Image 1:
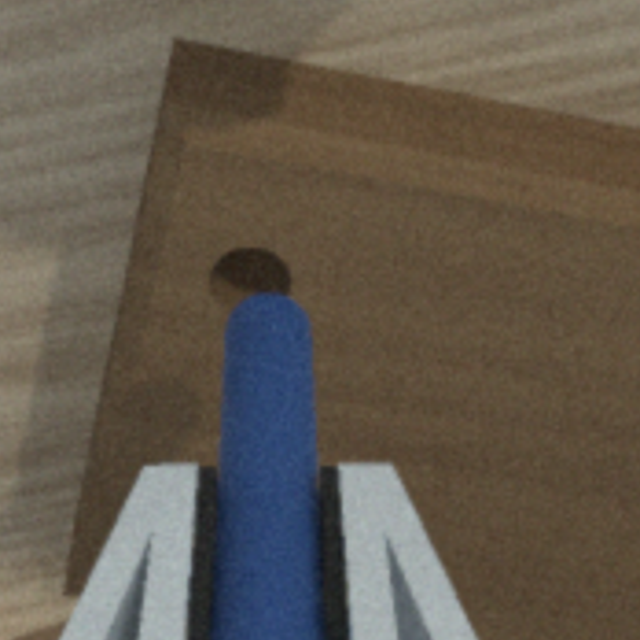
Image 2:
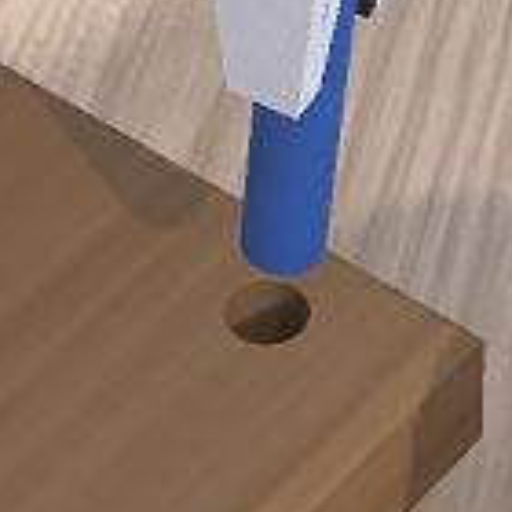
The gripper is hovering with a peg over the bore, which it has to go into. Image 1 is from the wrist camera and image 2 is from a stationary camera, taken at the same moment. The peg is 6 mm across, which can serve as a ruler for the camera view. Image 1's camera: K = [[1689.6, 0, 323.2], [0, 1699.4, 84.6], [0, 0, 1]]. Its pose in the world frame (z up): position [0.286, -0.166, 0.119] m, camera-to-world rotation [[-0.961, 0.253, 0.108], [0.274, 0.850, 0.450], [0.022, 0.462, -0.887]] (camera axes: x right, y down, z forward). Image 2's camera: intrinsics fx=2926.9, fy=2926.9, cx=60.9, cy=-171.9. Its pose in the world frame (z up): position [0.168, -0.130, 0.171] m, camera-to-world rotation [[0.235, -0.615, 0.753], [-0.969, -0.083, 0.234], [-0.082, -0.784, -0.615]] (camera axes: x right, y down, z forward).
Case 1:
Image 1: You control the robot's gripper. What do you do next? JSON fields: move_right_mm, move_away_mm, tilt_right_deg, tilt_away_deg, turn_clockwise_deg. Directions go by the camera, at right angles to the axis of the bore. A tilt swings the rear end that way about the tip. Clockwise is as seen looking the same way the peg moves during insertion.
{"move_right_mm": -1.4, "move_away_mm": 2.4, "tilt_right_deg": 0, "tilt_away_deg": 7, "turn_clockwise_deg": 0}
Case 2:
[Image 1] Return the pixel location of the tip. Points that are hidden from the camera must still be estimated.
x=268, y=328
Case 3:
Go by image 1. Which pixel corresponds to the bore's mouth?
x=250, y=282
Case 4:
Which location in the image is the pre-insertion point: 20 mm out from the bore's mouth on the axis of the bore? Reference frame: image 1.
x=245, y=457
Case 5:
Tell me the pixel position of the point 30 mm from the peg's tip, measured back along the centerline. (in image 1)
x=268, y=603
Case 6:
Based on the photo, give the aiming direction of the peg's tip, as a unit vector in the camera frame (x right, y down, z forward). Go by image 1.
[-0.03, -0.35, 0.94]
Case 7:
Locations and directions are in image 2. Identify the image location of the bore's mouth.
x=266, y=312
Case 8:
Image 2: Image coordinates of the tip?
x=282, y=246
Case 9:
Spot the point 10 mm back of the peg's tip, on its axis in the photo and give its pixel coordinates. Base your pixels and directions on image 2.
x=293, y=150
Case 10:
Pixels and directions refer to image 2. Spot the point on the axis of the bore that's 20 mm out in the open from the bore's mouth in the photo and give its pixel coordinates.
x=255, y=110
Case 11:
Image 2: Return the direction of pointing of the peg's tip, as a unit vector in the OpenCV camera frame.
[-0.02, 0.74, 0.67]
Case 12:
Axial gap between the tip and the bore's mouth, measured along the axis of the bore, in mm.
9.2 mm
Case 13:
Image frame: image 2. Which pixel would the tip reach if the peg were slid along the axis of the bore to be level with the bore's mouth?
x=287, y=336
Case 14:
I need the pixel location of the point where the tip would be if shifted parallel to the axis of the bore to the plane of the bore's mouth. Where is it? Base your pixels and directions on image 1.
x=269, y=255
